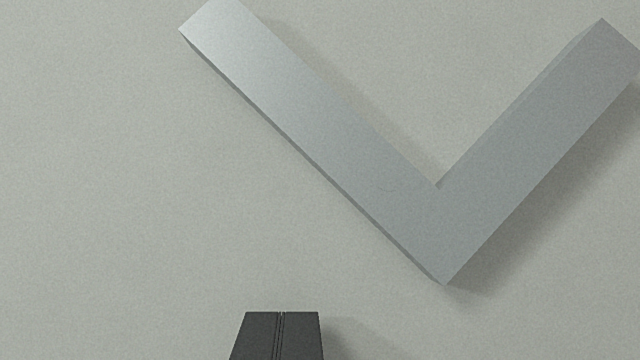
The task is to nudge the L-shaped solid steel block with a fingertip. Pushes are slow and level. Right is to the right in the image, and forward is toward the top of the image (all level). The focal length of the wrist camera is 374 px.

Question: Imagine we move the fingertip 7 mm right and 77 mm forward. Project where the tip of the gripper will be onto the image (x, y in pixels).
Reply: (306, 83)

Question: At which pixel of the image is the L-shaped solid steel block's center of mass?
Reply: (412, 132)

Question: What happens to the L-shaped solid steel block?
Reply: It slides, and turns clockwise by about 25° (seen from above).
